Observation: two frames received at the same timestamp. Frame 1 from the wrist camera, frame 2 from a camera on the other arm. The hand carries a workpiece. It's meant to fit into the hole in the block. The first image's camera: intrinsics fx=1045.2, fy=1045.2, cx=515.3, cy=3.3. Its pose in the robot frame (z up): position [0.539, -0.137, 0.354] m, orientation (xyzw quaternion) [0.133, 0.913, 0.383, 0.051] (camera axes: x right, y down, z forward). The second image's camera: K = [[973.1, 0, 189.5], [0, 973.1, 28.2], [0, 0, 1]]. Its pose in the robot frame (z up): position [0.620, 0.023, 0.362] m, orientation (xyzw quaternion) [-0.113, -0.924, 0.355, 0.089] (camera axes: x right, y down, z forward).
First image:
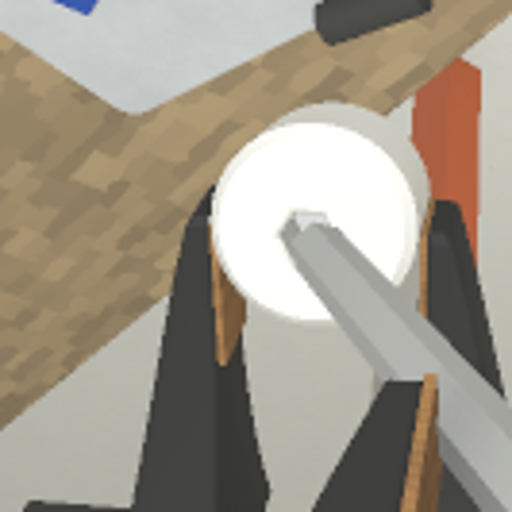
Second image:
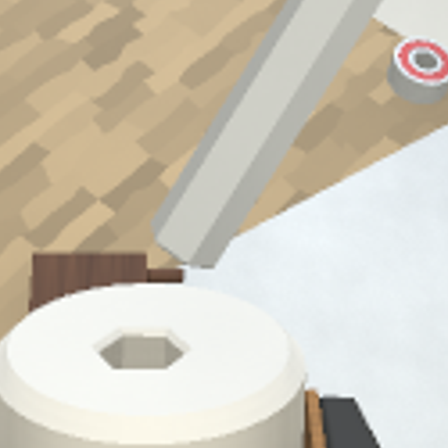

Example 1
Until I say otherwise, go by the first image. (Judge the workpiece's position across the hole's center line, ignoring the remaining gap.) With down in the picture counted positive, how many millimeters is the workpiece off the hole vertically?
-2.2 mm
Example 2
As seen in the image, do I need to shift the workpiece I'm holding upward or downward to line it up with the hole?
downward
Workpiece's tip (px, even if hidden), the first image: (315, 246)
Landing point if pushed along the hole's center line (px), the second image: (178, 337)
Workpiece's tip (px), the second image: (179, 249)
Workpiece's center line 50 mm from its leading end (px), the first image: (464, 419)
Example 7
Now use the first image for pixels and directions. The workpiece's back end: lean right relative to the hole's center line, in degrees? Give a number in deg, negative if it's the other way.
+30
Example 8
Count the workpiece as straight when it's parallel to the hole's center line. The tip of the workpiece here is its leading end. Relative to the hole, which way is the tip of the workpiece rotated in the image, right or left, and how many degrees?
Left, 30 degrees
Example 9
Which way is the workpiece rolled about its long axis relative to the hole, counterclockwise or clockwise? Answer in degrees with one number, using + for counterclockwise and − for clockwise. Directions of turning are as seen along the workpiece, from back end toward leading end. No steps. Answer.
-18
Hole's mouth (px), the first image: (306, 238)
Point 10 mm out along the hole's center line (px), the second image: (142, 249)
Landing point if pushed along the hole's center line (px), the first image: (330, 224)
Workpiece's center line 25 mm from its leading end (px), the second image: (312, 34)
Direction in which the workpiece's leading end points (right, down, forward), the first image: [-0.45, -0.13, 0.88]
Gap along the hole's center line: 9.2 mm
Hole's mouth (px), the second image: (141, 347)
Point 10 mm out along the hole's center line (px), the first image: (288, 263)
